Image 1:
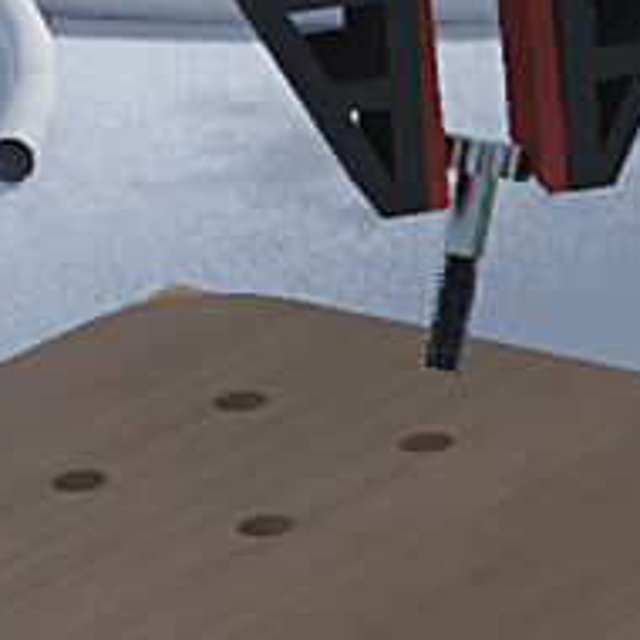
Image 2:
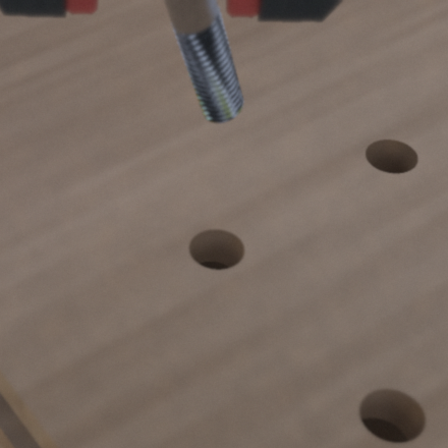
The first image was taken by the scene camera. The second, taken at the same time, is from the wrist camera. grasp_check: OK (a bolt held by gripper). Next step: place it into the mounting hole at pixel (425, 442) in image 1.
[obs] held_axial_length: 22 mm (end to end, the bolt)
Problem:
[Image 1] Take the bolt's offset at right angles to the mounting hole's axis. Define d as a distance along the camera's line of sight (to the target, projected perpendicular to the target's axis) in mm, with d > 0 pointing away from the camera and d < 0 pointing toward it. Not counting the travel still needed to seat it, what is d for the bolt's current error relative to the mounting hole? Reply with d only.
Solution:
-7.9

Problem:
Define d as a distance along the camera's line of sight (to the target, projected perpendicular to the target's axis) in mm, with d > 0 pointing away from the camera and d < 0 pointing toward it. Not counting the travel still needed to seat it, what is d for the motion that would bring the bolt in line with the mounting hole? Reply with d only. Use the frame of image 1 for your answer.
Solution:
7.9

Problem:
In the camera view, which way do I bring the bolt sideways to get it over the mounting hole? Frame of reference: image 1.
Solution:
To the left

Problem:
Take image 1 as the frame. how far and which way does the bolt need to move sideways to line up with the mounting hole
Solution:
1.9 mm left

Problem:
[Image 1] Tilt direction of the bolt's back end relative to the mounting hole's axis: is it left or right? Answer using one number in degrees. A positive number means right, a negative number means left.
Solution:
15.6

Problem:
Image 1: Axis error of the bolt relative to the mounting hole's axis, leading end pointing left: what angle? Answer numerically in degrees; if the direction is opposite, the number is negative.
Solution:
15.6

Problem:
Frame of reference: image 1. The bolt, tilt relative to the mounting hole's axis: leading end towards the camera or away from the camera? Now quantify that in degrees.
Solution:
towards, 15.3°

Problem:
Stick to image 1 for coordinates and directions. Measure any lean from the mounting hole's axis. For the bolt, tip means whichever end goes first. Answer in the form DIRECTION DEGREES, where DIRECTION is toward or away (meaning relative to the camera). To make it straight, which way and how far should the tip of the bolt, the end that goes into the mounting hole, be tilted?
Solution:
away 15.3

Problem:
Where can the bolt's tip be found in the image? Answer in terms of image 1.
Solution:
(440, 370)

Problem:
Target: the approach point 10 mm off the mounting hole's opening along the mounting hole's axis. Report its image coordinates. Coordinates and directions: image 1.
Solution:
(417, 344)

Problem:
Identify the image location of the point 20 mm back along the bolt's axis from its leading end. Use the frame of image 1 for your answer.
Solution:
(480, 160)

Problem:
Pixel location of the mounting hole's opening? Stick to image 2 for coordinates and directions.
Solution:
(216, 249)

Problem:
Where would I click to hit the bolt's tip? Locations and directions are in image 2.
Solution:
(223, 107)

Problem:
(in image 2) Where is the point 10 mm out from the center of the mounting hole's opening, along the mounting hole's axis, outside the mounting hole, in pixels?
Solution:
(229, 167)

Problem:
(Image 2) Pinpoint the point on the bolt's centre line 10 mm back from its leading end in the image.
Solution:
(198, 25)

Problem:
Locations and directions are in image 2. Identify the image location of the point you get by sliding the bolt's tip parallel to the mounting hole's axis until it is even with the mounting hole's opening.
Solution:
(211, 190)

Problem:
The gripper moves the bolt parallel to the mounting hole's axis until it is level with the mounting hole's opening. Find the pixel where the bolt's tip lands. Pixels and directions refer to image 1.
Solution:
(449, 471)

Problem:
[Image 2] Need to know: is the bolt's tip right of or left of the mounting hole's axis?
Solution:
left

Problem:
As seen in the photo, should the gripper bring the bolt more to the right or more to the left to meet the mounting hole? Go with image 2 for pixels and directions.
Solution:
It should bring it more to the right.
